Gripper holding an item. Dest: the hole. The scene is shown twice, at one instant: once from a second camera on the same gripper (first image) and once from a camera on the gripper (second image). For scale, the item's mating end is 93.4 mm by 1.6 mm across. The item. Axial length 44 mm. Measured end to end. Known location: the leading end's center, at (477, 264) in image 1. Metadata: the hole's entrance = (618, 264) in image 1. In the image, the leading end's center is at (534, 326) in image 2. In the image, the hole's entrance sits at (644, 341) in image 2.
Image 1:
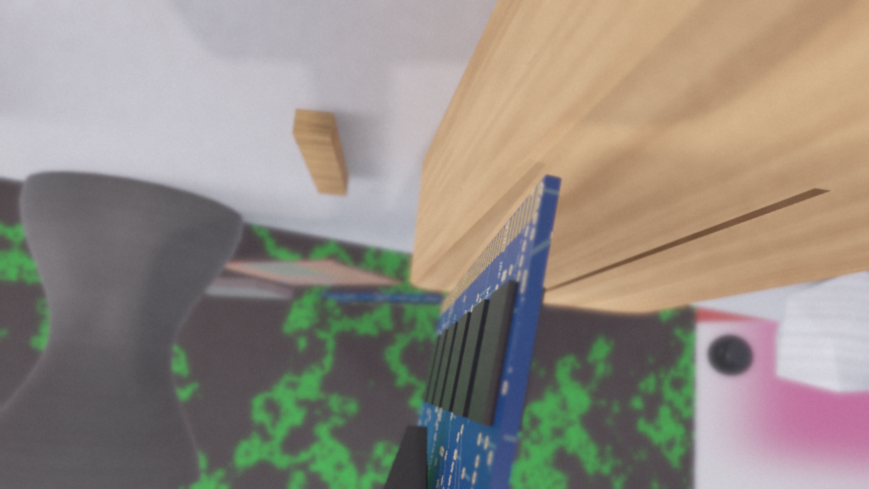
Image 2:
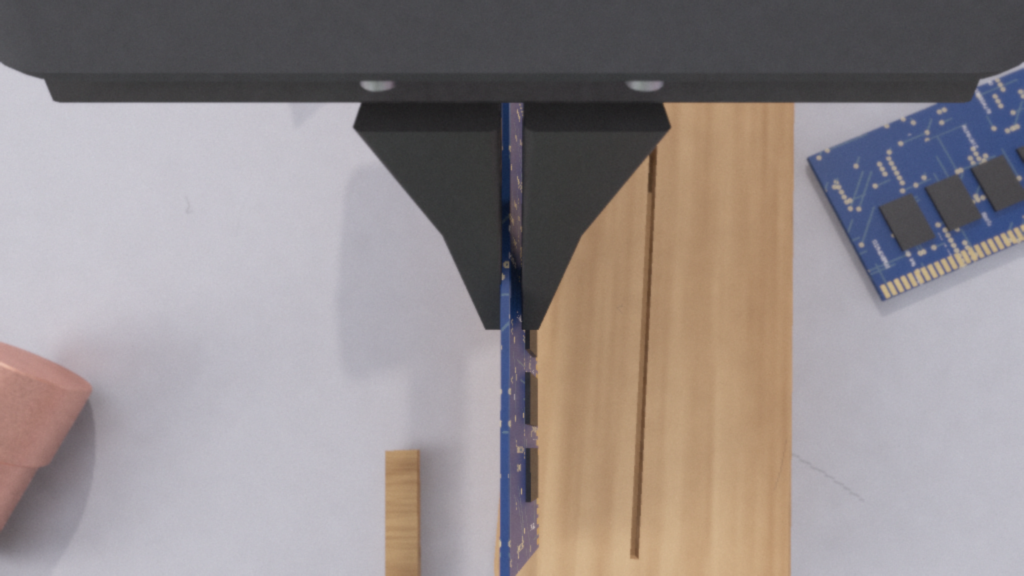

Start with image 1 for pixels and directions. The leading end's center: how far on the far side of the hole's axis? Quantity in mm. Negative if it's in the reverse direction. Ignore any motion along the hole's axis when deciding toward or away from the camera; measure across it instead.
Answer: -9.0

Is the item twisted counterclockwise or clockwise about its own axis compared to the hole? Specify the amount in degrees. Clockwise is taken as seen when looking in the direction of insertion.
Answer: counterclockwise, 4.7 deg

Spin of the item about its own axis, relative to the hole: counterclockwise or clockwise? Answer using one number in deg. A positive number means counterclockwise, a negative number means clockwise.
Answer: 4.7

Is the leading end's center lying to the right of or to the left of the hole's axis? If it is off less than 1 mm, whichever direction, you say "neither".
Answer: left

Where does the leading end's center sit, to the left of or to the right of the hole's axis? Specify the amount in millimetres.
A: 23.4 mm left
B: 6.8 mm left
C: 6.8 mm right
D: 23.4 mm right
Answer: A

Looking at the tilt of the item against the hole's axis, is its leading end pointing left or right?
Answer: right

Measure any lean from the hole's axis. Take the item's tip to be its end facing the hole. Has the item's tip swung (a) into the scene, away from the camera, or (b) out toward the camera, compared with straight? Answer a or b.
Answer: a

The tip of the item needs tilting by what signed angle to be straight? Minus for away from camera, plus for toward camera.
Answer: +2.1°
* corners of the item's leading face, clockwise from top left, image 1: (539, 180), (555, 184), (451, 300), (444, 298)
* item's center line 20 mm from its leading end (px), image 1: (453, 386)
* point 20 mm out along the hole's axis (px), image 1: (614, 382)
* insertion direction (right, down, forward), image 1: [0.09, -0.97, 0.21]
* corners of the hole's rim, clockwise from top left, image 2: (649, 153), (657, 154), (639, 549), (630, 548)
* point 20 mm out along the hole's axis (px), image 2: (659, 328)
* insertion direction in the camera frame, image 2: [0.02, 0.20, 0.98]
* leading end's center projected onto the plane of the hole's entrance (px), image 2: (533, 328)
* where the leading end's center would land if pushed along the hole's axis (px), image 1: (478, 245)
